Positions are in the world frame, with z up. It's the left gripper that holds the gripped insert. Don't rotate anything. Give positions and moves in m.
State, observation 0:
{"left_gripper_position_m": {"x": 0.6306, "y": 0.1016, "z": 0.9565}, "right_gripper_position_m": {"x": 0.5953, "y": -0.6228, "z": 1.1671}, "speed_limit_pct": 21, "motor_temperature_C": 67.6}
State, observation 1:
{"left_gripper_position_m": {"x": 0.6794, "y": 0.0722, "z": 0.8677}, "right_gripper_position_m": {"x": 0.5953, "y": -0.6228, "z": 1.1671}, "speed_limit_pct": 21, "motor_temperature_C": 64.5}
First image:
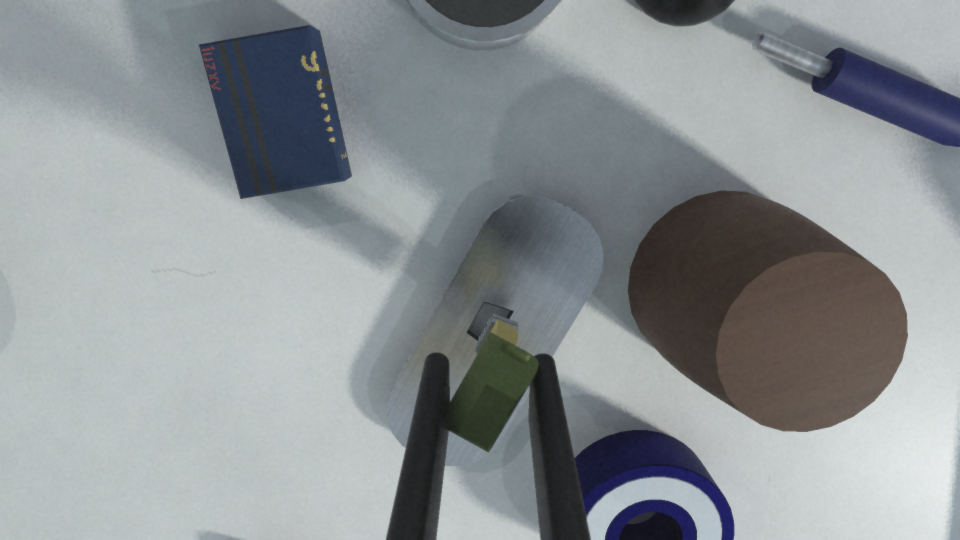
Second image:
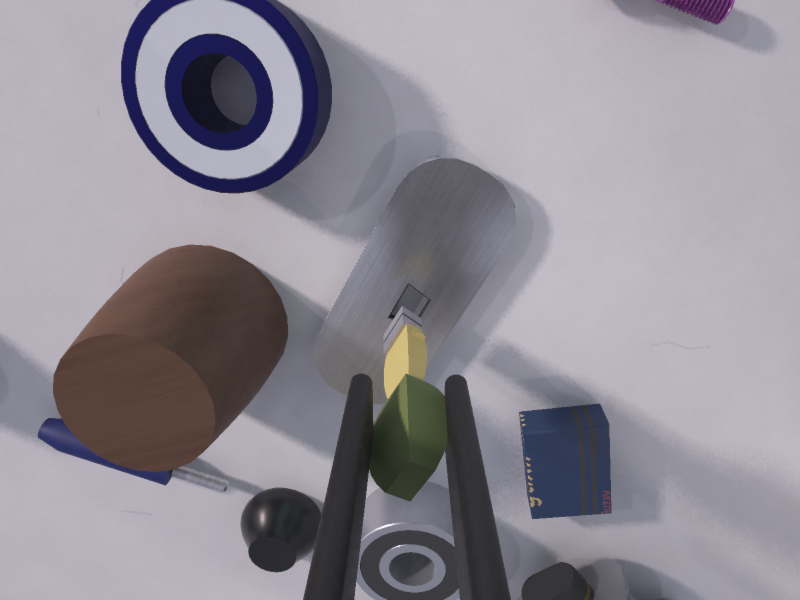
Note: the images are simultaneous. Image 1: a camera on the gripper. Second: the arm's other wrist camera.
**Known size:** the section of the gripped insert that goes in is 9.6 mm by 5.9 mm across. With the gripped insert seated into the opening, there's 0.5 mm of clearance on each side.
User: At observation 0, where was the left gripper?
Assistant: {"x": 0.6306, "y": 0.1016, "z": 0.9565}
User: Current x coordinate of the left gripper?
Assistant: 0.6794
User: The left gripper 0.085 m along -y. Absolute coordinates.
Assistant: {"x": 0.6794, "y": -0.0128, "z": 0.8677}
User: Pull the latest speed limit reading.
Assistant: 21%
